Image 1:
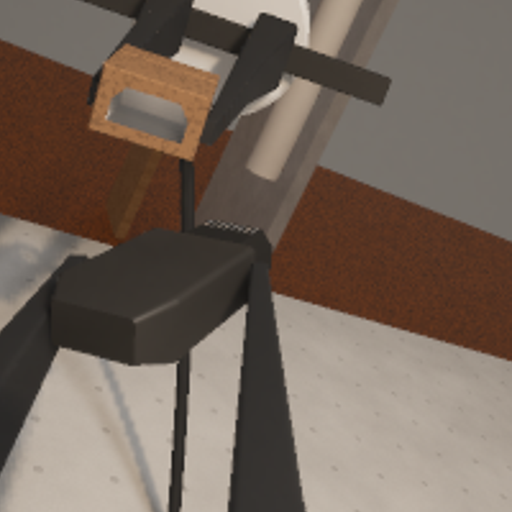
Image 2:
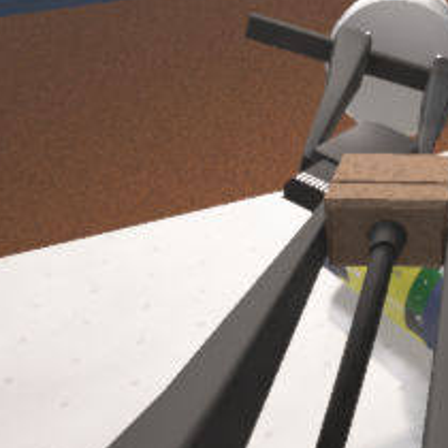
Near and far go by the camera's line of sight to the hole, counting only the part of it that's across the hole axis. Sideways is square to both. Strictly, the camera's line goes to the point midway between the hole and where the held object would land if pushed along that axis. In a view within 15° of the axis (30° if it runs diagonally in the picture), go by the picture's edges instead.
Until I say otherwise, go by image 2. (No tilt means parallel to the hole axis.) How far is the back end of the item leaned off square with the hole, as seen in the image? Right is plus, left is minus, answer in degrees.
21.6°
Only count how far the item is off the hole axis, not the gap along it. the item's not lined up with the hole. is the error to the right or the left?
to the left
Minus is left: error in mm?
-18.2 mm
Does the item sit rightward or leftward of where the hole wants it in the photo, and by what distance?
Leftward, 18.2 mm
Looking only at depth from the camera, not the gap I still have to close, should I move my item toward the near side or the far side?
Toward the near side.
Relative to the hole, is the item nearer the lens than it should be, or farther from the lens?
Farther
